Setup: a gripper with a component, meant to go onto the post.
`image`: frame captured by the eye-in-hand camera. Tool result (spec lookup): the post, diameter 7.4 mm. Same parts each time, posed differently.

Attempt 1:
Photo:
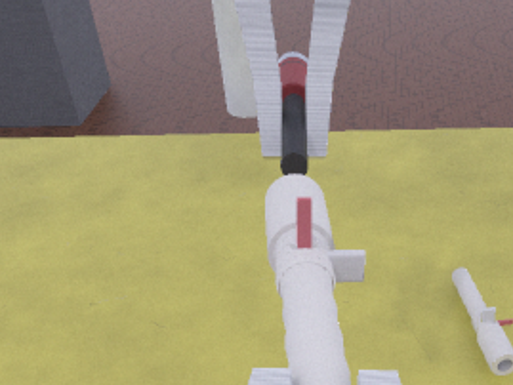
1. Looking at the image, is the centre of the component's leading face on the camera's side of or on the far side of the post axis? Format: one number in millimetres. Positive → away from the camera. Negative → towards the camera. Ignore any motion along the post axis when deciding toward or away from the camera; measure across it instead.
-1.7
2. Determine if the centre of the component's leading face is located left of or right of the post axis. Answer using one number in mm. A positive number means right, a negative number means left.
0.0

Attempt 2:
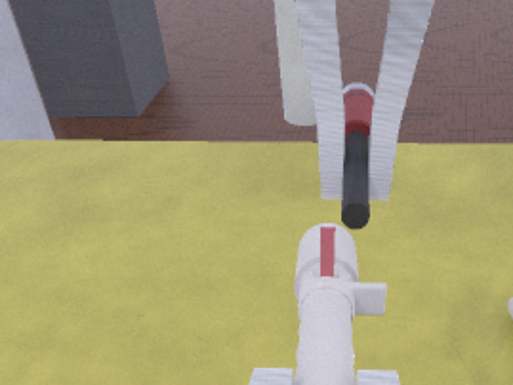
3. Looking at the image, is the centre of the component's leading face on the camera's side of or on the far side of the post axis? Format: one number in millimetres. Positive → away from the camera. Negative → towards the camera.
4.0
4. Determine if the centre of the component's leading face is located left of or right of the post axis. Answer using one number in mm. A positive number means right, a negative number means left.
-6.7

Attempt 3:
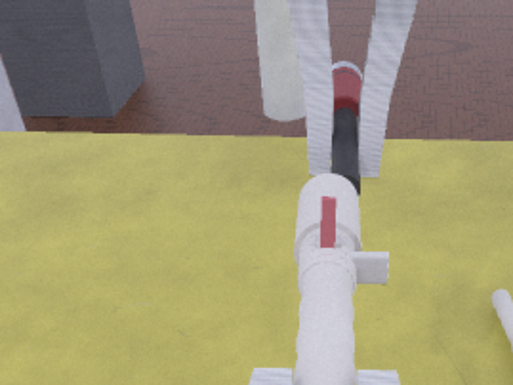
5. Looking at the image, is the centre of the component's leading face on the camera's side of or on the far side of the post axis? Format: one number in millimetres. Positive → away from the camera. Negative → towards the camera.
-0.4
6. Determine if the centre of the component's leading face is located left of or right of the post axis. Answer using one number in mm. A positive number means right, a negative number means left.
-4.2

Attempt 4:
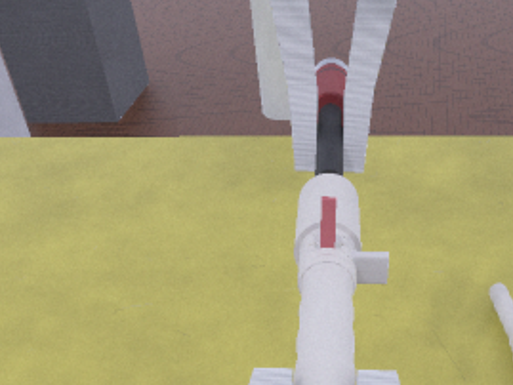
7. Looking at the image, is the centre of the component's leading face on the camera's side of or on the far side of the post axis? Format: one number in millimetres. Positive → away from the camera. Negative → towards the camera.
0.0
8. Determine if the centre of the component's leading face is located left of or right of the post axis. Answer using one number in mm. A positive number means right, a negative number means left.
0.0

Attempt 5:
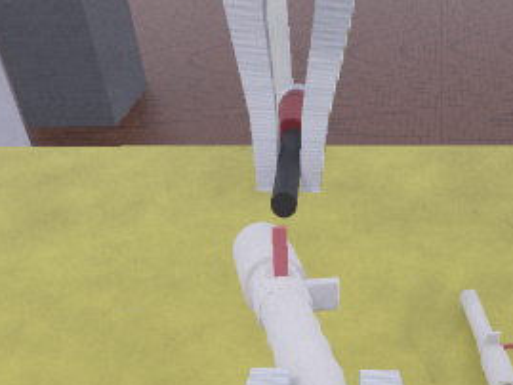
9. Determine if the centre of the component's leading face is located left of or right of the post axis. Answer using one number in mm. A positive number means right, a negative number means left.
-3.8
